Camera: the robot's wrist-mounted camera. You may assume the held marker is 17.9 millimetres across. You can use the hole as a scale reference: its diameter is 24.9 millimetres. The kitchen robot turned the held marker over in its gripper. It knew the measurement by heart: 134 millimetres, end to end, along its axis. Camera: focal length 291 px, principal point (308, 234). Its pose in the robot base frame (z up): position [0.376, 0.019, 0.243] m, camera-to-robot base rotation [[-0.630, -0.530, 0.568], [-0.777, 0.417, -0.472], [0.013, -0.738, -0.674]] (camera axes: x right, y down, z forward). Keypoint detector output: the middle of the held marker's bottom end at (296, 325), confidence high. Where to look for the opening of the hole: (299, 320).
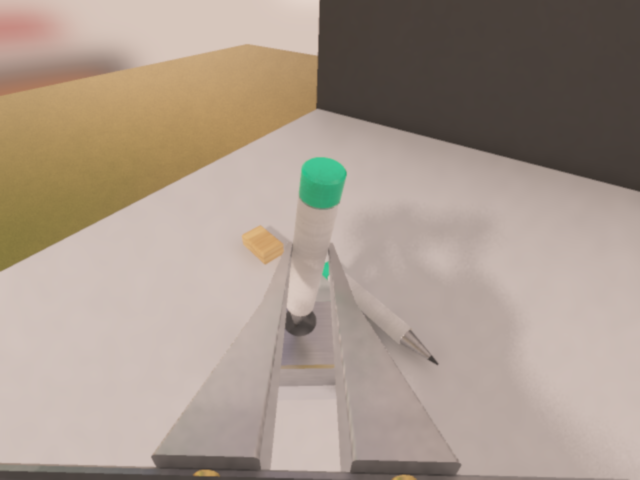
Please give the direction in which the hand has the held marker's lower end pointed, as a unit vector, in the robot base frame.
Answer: [0.13, 0.03, -0.99]
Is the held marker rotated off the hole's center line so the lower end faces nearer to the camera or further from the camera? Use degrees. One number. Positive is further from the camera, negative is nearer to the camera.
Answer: 5
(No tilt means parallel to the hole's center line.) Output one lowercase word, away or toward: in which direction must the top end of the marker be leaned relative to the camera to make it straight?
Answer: away
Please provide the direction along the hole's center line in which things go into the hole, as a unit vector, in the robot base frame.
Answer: [0.00, 0.00, -1.00]
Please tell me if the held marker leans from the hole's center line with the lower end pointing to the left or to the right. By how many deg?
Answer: 6° left
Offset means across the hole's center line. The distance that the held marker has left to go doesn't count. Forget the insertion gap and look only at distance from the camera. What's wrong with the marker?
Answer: Too close to the camera.
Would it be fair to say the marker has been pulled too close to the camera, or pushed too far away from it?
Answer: pulled
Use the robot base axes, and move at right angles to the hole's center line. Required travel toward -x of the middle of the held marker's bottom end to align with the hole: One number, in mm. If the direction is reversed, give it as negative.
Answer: -2
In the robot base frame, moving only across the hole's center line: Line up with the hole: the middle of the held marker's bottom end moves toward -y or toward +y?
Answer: -y
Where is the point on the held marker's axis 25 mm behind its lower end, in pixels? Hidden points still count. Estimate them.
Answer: (299, 308)
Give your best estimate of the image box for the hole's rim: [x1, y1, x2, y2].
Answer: [282, 306, 316, 336]
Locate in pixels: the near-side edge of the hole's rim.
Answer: (300, 336)
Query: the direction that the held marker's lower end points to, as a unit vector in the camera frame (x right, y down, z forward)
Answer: [-0.11, 0.68, 0.73]
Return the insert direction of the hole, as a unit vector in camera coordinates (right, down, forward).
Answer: [-0.01, 0.74, 0.67]
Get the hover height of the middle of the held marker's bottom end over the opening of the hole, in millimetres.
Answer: 2
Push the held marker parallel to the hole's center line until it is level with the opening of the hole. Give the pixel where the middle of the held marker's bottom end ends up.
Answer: (296, 327)
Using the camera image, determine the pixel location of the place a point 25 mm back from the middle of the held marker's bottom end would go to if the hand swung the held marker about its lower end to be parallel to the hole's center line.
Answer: (295, 306)
